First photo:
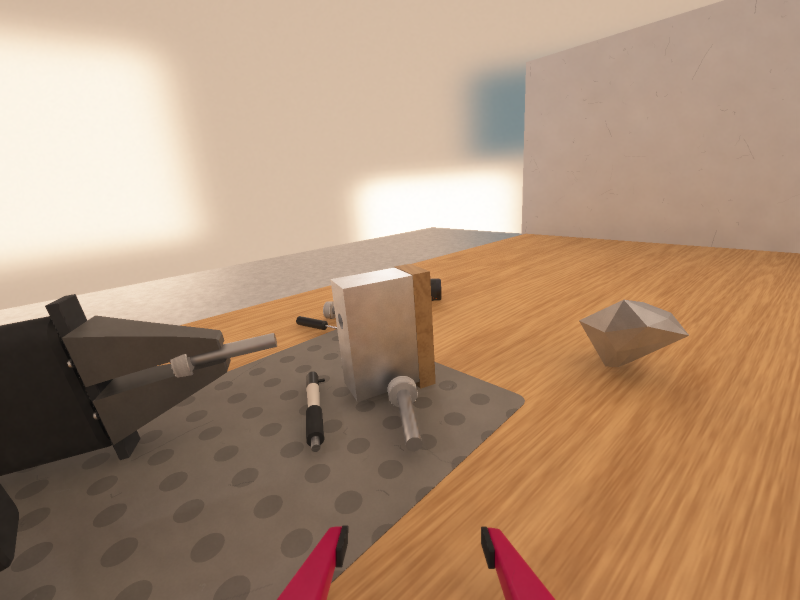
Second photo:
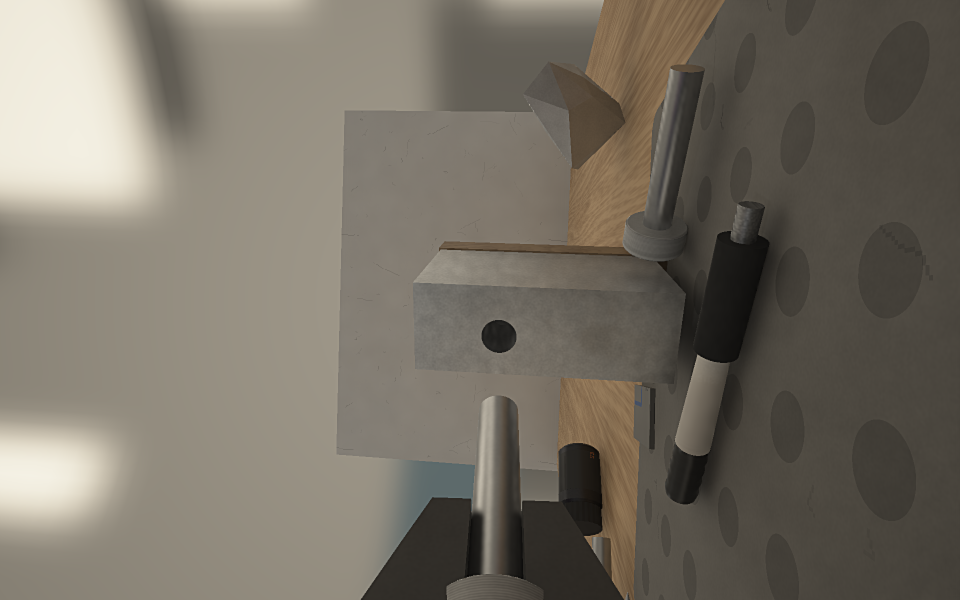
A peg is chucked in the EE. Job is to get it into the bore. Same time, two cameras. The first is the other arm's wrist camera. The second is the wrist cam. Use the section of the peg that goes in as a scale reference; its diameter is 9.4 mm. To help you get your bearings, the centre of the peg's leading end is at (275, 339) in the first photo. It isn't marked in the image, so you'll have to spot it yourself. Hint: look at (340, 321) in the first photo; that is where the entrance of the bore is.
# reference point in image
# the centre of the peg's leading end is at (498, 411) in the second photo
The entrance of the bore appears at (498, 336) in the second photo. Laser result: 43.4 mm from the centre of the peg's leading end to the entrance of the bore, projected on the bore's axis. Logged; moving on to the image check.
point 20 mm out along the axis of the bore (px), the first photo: (311, 327)
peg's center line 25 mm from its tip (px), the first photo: (234, 349)
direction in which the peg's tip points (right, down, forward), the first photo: [0.95, -0.21, 0.23]
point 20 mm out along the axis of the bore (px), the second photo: (493, 362)
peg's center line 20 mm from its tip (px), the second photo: (497, 474)
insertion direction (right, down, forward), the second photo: [0.11, -0.30, 0.95]
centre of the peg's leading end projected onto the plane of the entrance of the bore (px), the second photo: (508, 342)
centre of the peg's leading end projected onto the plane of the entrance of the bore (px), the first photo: (340, 324)
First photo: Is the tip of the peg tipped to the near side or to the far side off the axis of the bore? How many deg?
10° to the near side
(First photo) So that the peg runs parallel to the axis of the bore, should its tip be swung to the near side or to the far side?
far side
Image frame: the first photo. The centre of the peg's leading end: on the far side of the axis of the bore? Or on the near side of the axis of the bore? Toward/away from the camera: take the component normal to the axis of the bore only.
far side
